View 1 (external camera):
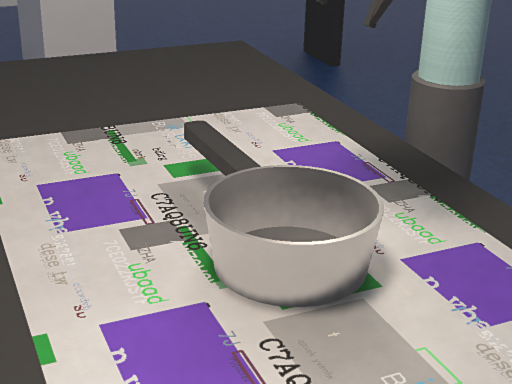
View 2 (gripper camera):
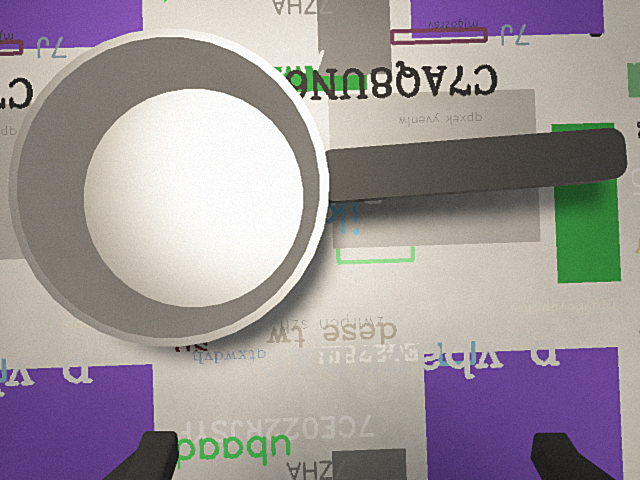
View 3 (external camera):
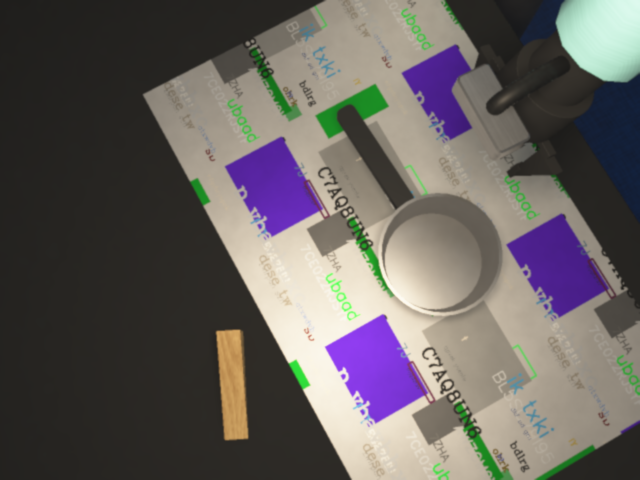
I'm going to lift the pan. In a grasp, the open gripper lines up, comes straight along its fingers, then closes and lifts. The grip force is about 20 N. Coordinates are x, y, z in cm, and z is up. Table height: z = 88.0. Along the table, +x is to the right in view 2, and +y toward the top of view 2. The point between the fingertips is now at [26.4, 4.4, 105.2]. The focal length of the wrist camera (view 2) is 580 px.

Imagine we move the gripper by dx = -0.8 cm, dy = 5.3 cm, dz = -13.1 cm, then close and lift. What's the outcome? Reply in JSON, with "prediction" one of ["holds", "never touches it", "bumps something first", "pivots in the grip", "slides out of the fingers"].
{"prediction": "pivots in the grip"}
